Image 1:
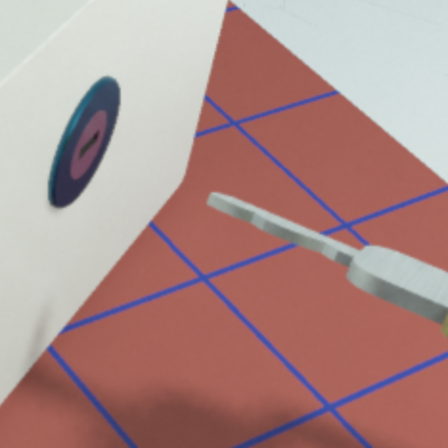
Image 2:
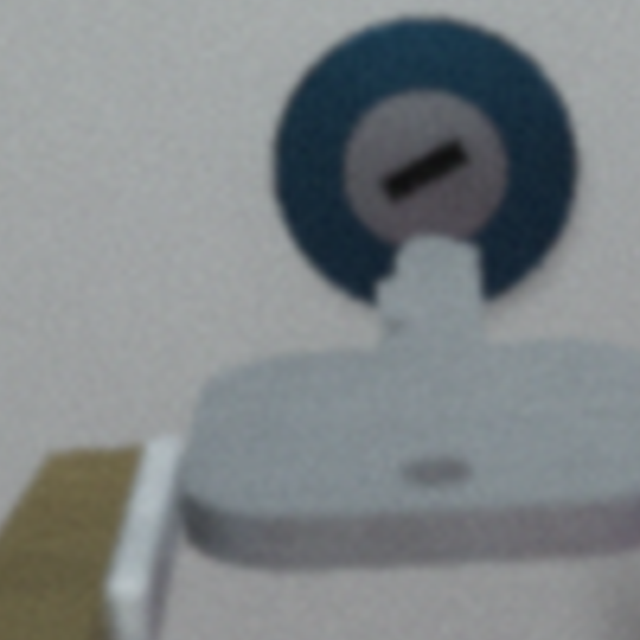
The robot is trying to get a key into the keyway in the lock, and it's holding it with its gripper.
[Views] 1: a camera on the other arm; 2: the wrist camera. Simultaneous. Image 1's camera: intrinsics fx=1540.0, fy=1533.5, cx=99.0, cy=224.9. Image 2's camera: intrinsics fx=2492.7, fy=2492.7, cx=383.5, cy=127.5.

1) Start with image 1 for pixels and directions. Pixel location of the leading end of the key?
(210, 197)
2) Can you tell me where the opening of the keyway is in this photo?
(88, 144)
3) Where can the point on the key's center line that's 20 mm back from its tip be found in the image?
(320, 244)
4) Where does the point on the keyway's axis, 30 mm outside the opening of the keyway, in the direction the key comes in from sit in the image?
(247, 213)
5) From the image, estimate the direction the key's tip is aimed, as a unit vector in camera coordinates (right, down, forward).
[-0.89, -0.39, 0.25]
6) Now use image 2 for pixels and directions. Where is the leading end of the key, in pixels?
(426, 251)
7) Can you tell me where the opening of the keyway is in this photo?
(424, 170)
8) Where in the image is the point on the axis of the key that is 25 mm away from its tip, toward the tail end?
(431, 361)
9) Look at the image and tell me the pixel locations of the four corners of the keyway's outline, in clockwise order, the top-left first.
(377, 180), (457, 135), (472, 161), (392, 205)
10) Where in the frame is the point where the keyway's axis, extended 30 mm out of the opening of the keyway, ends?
(425, 278)
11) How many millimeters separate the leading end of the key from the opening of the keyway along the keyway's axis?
23 mm
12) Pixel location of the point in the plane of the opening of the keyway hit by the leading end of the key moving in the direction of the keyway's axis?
(425, 171)
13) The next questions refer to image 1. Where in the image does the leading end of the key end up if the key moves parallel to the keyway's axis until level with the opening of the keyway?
(88, 145)
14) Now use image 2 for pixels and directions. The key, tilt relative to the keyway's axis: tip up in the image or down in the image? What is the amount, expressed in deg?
0°
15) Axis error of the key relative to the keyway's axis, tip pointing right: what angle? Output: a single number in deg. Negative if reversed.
-1
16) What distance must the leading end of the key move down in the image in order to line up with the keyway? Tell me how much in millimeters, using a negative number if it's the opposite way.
0
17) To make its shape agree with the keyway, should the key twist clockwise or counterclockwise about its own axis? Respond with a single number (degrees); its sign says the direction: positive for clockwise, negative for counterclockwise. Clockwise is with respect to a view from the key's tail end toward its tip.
-27
